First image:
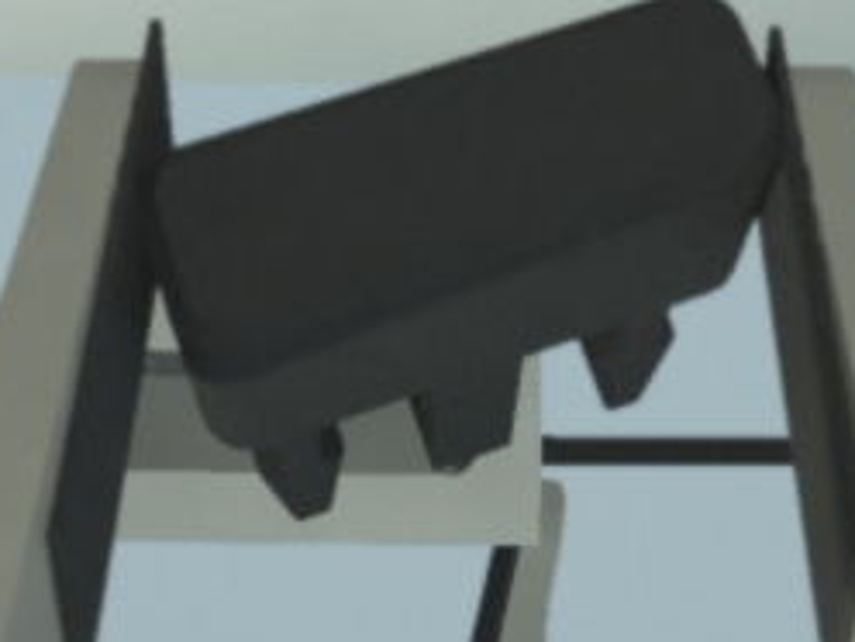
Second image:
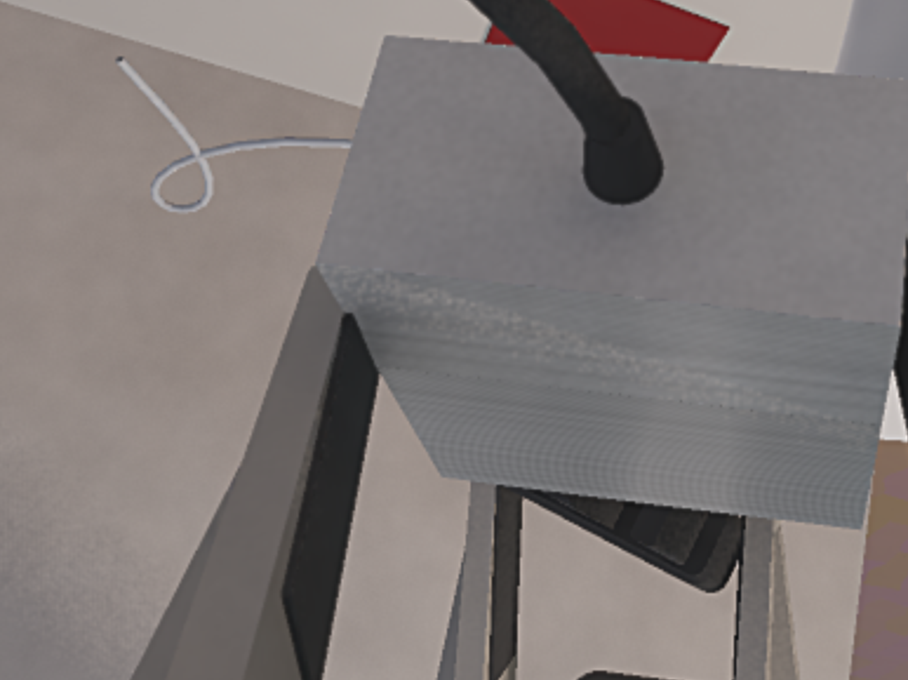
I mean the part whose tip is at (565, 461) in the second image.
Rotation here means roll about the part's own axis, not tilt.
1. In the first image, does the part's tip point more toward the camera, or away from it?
Away
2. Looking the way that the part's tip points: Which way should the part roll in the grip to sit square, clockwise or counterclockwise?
Clockwise
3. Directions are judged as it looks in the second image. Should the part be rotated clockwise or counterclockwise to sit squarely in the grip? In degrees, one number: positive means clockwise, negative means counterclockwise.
-20
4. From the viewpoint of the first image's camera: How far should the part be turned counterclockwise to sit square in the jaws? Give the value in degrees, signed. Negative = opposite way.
-20
